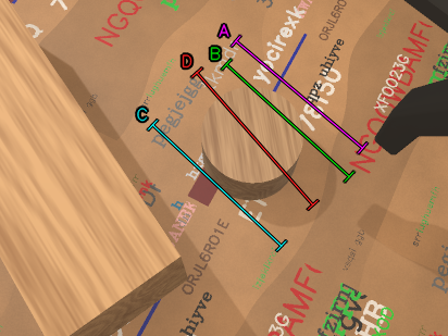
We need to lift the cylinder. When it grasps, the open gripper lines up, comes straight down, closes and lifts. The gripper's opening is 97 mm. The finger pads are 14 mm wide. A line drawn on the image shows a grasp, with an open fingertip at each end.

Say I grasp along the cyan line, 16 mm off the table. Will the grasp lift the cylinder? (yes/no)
no
